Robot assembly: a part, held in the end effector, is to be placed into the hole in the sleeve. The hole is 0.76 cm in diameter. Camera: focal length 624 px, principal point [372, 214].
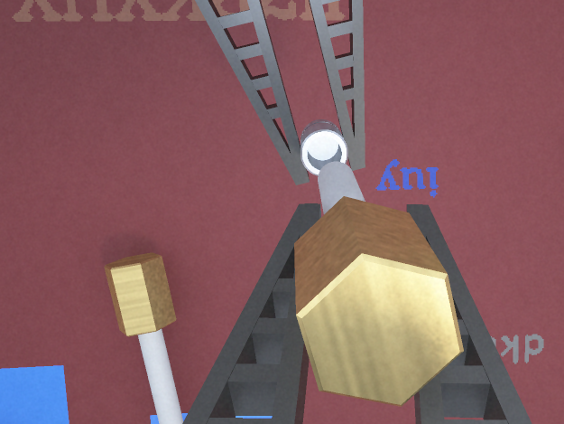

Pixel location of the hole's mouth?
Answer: [324, 153]

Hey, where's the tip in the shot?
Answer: [336, 179]

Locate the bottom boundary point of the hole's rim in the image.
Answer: [324, 171]

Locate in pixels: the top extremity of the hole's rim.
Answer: [324, 136]

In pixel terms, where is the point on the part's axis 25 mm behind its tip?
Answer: [347, 215]

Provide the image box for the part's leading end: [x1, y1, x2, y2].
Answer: [317, 161, 354, 196]

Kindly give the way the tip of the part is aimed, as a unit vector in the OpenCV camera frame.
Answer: [-0.13, -0.29, 0.95]

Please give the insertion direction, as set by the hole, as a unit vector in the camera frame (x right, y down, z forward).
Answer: [-0.11, -0.25, 0.96]

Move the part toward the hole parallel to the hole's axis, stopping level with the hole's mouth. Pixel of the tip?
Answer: [333, 168]

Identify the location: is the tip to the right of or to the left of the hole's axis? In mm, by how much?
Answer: Right, 1.8 mm

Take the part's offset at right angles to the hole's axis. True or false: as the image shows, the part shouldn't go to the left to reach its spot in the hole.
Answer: False

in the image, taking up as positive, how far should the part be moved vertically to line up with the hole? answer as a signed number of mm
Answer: +3.3 mm

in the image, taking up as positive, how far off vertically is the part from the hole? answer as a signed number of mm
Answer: -3.3 mm

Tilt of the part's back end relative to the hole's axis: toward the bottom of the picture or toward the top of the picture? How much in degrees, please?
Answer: Down, 2.7 degrees

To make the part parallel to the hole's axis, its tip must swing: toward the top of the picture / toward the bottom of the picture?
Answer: Down

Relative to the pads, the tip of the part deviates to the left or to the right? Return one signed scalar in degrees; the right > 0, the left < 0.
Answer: -7.4

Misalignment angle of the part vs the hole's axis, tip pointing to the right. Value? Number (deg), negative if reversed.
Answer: -1.1
